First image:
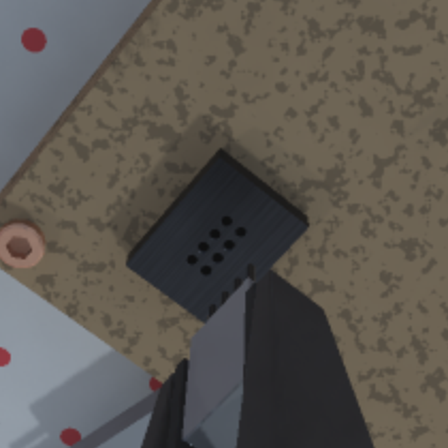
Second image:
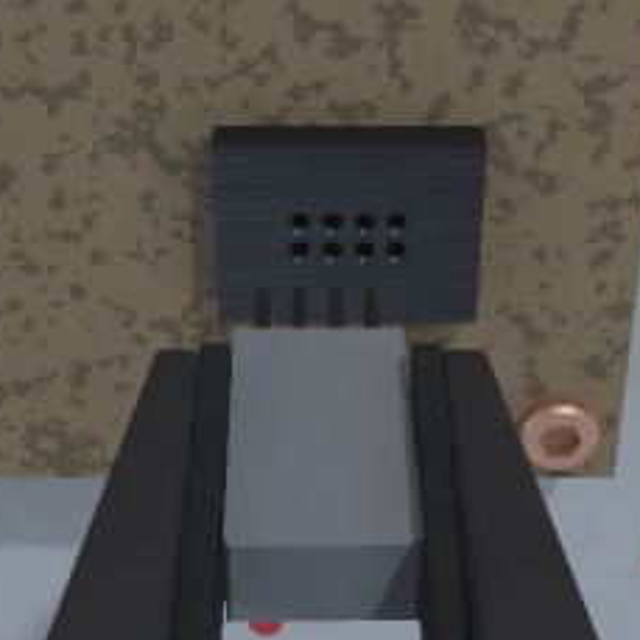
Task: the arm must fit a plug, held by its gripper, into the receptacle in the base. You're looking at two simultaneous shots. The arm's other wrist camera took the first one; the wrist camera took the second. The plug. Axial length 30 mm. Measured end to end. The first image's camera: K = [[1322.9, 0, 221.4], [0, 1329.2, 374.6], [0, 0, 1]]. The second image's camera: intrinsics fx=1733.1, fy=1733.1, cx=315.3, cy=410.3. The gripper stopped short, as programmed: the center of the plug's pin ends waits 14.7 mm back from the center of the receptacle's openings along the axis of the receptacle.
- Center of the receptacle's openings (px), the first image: (216, 246)
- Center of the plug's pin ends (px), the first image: (239, 293)
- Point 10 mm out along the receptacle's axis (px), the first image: (213, 279)
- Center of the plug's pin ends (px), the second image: (316, 309)
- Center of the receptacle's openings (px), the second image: (348, 237)
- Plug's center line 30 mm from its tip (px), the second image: (323, 582)
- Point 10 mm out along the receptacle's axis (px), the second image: (350, 304)
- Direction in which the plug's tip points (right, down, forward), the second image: [-0.01, -0.56, 0.83]
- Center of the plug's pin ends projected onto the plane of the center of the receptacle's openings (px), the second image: (316, 209)
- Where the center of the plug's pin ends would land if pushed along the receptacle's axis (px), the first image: (241, 244)

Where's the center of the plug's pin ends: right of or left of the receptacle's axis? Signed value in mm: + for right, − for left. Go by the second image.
-2

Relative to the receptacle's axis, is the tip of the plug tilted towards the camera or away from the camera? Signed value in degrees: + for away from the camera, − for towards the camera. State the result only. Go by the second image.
+1

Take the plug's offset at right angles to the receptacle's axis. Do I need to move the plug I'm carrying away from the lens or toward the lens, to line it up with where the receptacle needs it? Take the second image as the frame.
I need to move it away from the lens.

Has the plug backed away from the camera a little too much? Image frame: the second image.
No
